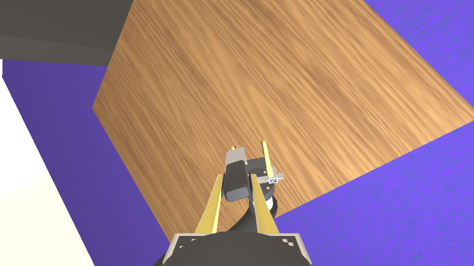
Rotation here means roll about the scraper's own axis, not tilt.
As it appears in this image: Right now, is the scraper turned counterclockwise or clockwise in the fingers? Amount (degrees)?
counterclockwise, 18°

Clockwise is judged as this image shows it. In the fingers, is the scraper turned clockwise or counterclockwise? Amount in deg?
counterclockwise, 18°
